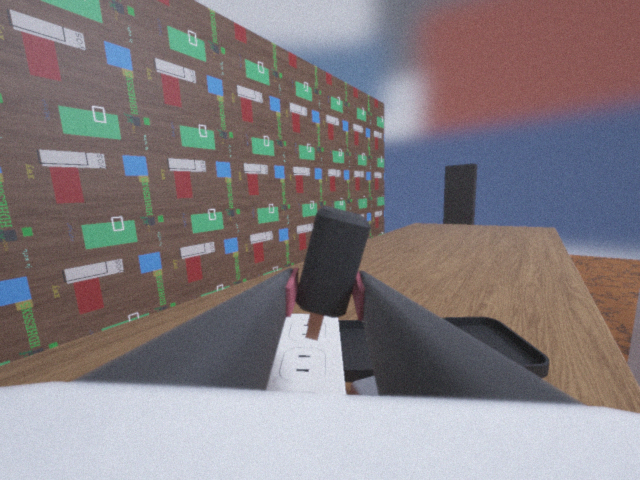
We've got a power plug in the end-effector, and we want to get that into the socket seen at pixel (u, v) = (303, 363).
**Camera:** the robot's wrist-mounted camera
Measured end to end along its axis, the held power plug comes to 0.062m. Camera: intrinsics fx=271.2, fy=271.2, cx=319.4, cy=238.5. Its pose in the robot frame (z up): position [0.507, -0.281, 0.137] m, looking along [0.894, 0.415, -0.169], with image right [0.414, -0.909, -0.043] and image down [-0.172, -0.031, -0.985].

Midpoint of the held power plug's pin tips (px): [312, 332]
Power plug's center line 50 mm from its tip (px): [337, 236]
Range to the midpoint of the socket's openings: 16.9 cm
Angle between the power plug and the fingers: 89.3°
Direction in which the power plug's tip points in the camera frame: [-0.24, 0.95, 0.18]
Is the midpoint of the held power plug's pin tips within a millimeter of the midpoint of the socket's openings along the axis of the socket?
No
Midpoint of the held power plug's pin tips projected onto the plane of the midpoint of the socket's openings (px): [310, 379]
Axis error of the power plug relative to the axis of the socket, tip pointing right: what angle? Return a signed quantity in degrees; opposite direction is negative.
-12.4
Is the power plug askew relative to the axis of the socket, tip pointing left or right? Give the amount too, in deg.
Left, 12.4°
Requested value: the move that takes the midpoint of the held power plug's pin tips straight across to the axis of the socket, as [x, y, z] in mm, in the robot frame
[10.7, 9.9, 0.3]
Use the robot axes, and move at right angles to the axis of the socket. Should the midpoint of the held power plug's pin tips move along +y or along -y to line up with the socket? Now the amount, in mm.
+y, 9.9 mm
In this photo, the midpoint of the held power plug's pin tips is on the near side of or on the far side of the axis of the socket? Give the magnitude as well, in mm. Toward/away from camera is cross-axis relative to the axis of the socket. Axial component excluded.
Near side, 14.0 mm
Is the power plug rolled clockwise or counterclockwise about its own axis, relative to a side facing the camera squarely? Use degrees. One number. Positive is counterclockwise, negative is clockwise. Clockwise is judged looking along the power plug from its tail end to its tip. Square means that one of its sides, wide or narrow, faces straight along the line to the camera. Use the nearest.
4.3
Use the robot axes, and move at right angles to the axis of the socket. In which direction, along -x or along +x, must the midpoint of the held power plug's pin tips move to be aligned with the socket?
+x
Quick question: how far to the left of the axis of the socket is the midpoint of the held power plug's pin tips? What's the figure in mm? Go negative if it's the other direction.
-4.2
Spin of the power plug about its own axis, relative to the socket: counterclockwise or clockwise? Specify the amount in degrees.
Clockwise, 0.7°
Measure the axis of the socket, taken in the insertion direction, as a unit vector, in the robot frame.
[-0.03, 0.06, -1.00]
